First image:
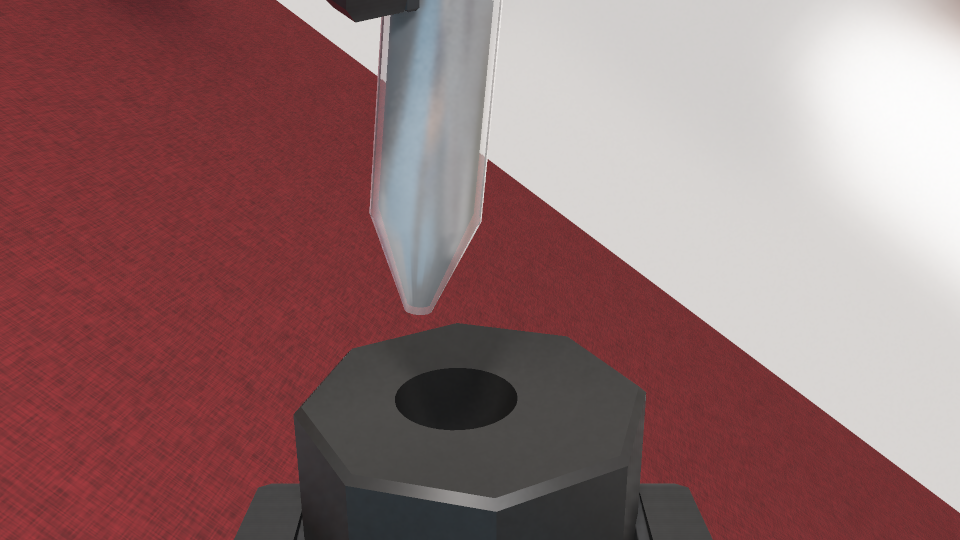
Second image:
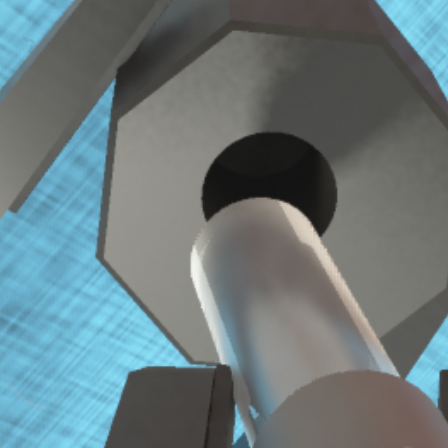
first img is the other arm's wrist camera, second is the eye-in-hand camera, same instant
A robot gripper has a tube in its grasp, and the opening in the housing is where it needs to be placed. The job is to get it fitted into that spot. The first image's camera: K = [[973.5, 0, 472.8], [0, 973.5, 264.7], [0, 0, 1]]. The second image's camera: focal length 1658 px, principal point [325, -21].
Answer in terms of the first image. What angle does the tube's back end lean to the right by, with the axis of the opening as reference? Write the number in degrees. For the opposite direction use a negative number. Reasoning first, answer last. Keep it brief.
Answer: Tip at [418, 310]
30 mm back along its center line: [440, 32]
If it were straight, that would be at [409, 34]
The difference has a component of 30.3 px to the right
At about 10.02 px/mm, that's 30.3 / 10.02 = 3.0 mm
Its back end leans asin(3.0 / 30) = 6° that way, so its tip points to the left
Answer: 6

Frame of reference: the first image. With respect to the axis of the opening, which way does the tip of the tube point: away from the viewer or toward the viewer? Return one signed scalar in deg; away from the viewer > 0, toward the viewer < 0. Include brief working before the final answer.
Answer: If it were straight, the tube would be seen about 65° from end-on
It's seen about 69° from end-on
Its back end leans 69 - 65 = 4° away from the viewer, so its tip points toward the viewer
Answer: -4

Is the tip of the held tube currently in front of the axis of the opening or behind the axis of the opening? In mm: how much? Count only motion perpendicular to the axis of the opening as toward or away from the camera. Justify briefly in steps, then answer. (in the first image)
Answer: The first image: tip at [418, 310], opening at [456, 397]
The second image: tip at [237, 220], opening at [269, 196]
Let g be the gap along the axis, d the offset away from the first image's camera, and s the offset to the right in the first image
s ≈ -4.1 mm
In the first image it looks 9.6 mm out along the axis: 0.86 g + 0.5 d + 0.01 s = 9.6
In the second image it looks 1.8 mm out along the axis: 0.34 g - 0.71 d + 0.62 s = 1.8
Solving: g = 11.6 mm, d = -0.6 mm
Answer: 0.6 mm in front
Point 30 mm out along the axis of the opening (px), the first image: [452, 145]
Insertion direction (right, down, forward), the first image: [0.01, 0.92, 0.38]
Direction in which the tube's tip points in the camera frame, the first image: [-0.09, 0.95, 0.31]
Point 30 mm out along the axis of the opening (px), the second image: [286, 315]
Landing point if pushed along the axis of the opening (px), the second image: [234, 180]
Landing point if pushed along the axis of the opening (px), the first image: [421, 400]

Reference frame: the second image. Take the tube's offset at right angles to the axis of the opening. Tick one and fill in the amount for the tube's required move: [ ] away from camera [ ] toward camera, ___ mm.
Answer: Away from camera, 2.2 mm

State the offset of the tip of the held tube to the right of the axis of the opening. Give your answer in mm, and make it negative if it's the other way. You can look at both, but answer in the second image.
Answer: -3.4

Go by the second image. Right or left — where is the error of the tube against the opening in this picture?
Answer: Left
